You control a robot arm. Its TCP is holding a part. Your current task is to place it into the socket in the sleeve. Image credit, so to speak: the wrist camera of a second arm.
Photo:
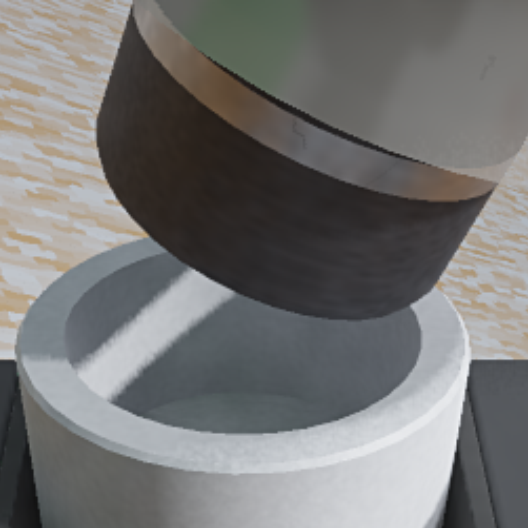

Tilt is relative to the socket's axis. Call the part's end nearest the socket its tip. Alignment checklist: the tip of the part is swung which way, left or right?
left

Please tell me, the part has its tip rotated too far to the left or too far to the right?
Too far to the left.

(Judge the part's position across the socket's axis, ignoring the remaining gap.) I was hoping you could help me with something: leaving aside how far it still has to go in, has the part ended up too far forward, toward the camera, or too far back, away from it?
back

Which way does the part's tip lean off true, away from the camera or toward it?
Away

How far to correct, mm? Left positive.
1.7 mm

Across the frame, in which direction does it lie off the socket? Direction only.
right
